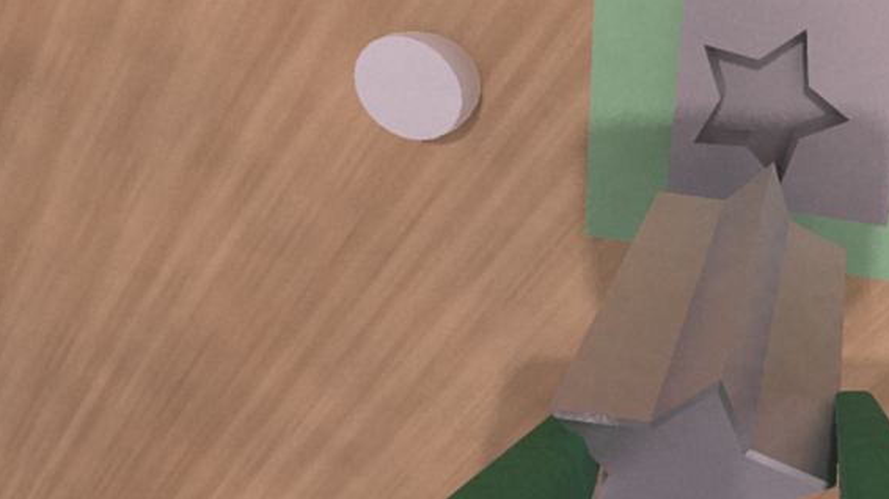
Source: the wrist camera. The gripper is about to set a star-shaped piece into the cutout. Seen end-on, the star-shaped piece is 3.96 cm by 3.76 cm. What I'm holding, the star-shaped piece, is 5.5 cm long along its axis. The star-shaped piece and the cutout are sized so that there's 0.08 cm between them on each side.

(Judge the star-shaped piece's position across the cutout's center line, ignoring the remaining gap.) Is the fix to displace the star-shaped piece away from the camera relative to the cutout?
No
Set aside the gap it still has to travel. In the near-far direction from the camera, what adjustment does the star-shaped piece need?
Move it nearer the camera.
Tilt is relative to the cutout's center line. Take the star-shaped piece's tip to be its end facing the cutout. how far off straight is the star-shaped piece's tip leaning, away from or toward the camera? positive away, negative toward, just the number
-11°
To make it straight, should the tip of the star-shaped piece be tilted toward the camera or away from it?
The tip should be tilted 11° away from the camera.
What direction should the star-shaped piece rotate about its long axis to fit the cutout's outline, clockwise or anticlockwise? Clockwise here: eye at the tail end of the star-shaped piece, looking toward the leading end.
clockwise
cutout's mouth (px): (766, 106)
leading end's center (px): (746, 243)
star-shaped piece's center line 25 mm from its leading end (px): (724, 326)
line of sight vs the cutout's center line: 14 deg
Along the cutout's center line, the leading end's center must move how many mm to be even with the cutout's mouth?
Unclear from nearly end-on: about 35 to 54 mm. A side view would help.
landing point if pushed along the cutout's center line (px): (758, 169)
